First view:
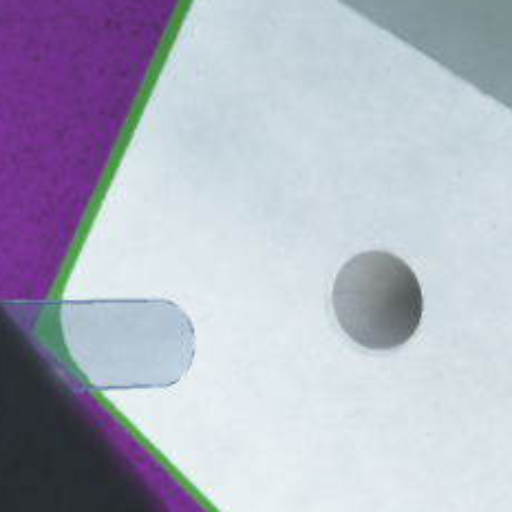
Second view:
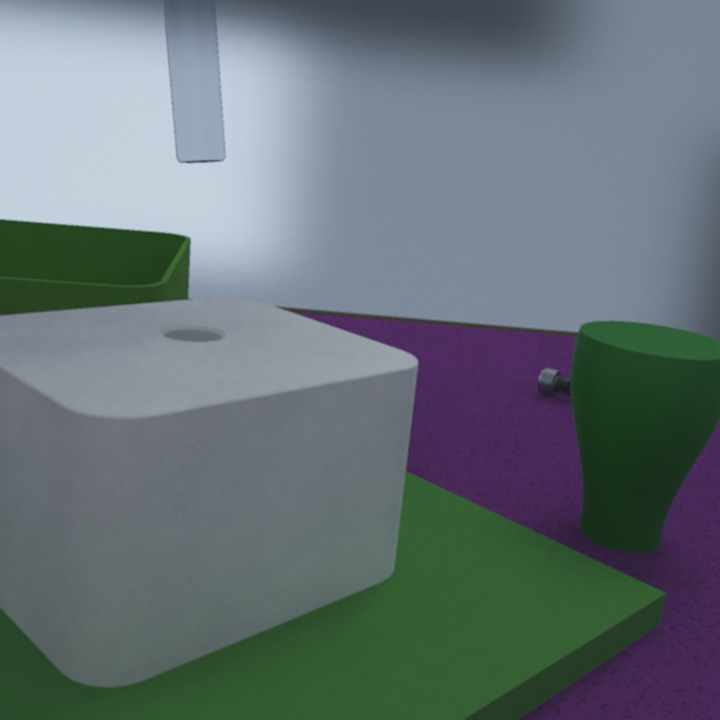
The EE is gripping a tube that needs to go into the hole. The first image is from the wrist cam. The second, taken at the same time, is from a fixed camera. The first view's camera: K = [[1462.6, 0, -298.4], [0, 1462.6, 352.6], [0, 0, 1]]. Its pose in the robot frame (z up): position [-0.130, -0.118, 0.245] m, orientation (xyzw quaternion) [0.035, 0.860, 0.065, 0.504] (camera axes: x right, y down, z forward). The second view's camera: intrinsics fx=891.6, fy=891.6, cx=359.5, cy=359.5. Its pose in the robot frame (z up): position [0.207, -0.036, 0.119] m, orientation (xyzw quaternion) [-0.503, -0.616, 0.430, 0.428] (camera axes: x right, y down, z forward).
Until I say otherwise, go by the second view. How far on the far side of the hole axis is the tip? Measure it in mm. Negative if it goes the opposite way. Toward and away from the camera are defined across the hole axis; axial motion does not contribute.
0.0
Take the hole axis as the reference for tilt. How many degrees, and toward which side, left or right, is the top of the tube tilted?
7.2 degrees, left
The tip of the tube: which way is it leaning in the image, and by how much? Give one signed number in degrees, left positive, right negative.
-7.2°
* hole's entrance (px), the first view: (372, 301)
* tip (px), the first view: (165, 342)
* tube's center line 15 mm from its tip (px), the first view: (74, 345)
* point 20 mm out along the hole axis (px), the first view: (276, 320)
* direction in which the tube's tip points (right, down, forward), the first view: [0.89, -0.03, 0.46]
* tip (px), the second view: (201, 161)
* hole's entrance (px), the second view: (193, 333)
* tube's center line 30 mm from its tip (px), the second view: (190, 22)
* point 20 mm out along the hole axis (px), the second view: (197, 251)
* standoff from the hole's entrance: 40.8 mm
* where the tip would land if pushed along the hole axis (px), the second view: (193, 333)
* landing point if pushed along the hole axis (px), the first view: (372, 301)
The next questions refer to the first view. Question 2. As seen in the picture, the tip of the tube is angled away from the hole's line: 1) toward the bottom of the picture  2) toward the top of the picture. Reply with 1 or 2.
1
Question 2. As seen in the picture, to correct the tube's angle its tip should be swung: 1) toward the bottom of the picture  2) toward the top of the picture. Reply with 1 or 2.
2
